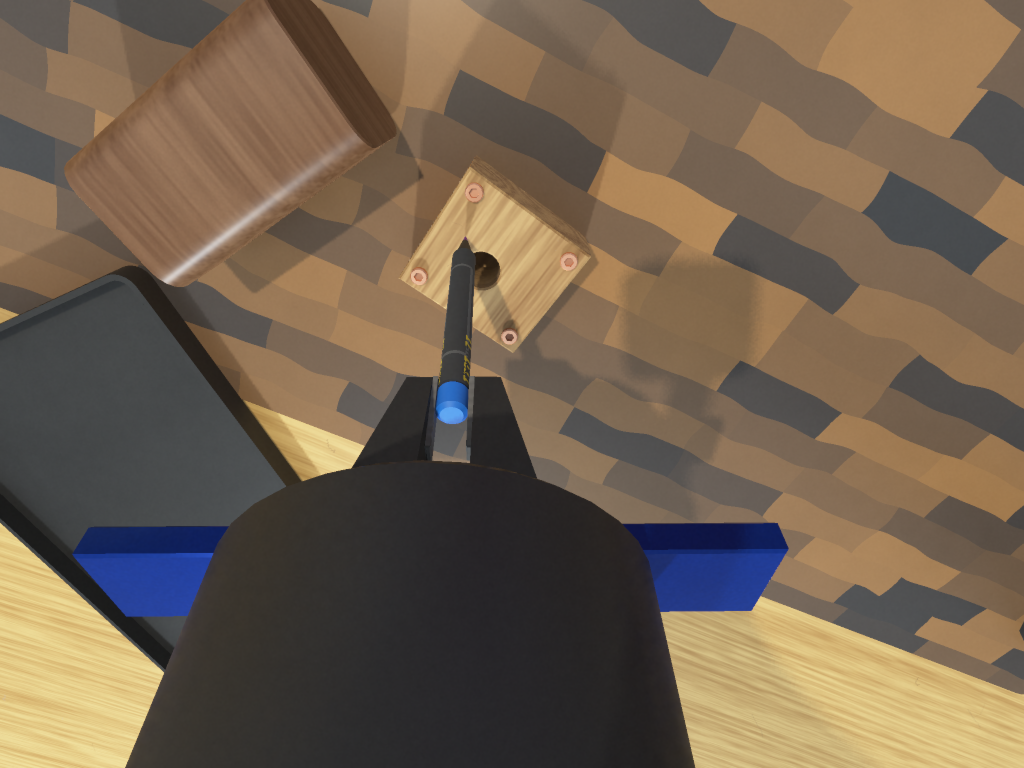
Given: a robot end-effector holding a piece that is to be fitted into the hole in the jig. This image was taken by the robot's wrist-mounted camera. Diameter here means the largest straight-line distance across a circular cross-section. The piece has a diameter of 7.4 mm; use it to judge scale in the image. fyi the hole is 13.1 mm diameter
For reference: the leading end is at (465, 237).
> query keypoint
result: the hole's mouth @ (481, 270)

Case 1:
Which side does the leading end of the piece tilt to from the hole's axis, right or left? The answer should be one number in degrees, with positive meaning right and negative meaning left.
-7
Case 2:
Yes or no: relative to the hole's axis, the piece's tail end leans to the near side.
no
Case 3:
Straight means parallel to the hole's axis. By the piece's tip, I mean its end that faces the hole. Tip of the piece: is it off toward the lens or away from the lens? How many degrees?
Toward the lens, 10°
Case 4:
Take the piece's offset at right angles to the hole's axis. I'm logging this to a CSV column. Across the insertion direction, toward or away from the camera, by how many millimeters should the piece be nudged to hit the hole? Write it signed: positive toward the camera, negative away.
-9
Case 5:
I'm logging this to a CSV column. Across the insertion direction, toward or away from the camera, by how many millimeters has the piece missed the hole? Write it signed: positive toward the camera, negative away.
9
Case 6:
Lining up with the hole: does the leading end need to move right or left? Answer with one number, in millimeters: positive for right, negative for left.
8
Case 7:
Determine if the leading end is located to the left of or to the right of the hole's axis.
left
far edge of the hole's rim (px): (476, 287)
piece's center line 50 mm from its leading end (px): (458, 324)
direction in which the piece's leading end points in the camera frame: [-0.01, -0.66, 0.75]
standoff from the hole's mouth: 0 mm
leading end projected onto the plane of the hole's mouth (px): (465, 237)
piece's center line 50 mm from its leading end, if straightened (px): (446, 290)
